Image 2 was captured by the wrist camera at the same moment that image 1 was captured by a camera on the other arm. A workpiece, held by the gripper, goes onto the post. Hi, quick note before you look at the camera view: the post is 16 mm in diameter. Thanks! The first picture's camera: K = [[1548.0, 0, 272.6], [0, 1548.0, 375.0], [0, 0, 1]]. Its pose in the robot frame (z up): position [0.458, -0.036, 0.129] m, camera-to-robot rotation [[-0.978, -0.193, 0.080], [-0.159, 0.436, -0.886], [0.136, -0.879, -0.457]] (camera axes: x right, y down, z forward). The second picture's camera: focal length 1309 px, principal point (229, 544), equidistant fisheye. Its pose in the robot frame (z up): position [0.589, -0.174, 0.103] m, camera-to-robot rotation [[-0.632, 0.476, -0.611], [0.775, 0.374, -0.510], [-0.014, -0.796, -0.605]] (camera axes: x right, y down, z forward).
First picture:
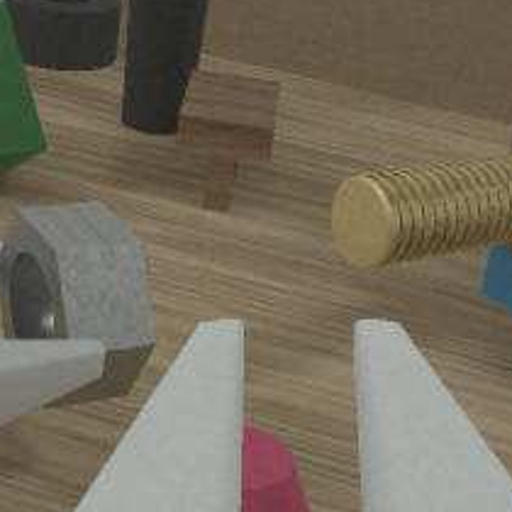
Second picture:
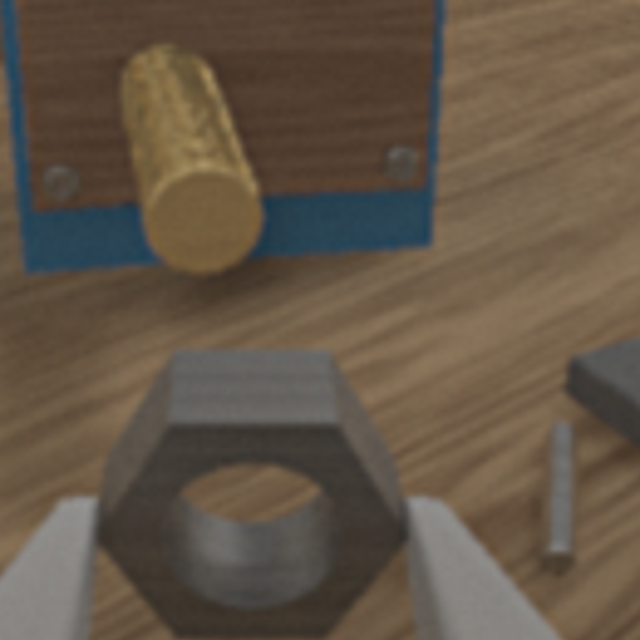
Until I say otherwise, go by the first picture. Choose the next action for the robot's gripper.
Swing the workpiece's rear end 2.6° down in the image and 6.7° toward the camera, pivoting on its leading end. Shift the workpiece 5 mm up in the image and 3 mm toward the camera. Then push it straight on.
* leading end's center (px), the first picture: (115, 298)
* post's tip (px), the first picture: (359, 223)
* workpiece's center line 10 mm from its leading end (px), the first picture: (53, 306)
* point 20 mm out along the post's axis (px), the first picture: (263, 238)
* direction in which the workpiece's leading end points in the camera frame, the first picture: [0.86, -0.14, 0.49]
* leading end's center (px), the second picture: (250, 456)
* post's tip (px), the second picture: (204, 221)
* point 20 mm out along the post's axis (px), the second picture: (222, 287)
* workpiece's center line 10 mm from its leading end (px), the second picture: (251, 515)
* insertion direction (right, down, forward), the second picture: [-0.12, -0.60, 0.79]
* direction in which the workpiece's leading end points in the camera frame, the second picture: [0.00, -0.62, 0.79]
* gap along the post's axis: 47 mm
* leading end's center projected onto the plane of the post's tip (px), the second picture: (201, 264)
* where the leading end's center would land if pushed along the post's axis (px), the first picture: (351, 256)
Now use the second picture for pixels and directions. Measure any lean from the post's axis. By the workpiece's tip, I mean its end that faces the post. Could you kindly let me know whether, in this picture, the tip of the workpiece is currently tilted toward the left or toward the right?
The tip is tilted toward the right.
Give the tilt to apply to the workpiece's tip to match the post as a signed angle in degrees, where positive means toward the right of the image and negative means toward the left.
-7.2°
